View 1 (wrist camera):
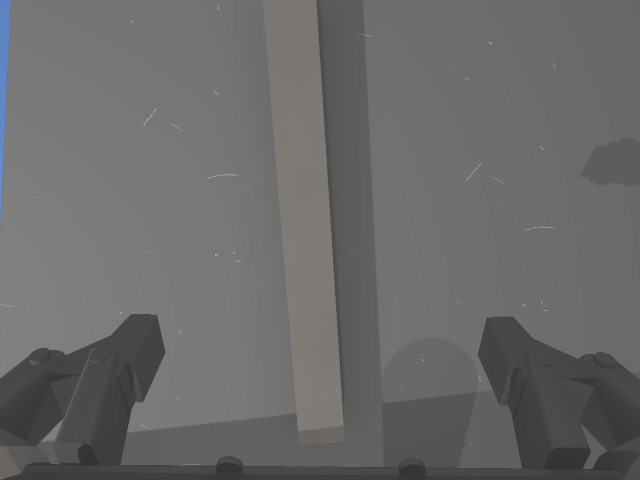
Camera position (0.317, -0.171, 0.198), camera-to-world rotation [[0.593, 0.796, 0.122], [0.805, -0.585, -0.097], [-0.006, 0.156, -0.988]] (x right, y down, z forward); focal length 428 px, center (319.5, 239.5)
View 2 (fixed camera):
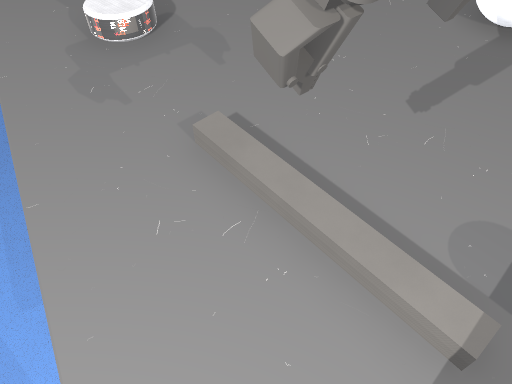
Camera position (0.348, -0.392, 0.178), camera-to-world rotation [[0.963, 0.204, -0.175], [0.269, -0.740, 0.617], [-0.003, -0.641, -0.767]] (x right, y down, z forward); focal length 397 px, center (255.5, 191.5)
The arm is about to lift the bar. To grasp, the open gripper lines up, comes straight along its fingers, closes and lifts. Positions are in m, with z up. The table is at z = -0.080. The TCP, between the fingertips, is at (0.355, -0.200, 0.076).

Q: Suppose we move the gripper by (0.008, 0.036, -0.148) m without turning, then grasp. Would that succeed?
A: No

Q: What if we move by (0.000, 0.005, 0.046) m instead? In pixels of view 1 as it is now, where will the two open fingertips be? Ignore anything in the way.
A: (96, 405) and (591, 409)

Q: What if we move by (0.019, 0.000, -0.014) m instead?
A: (213, 361) and (497, 363)
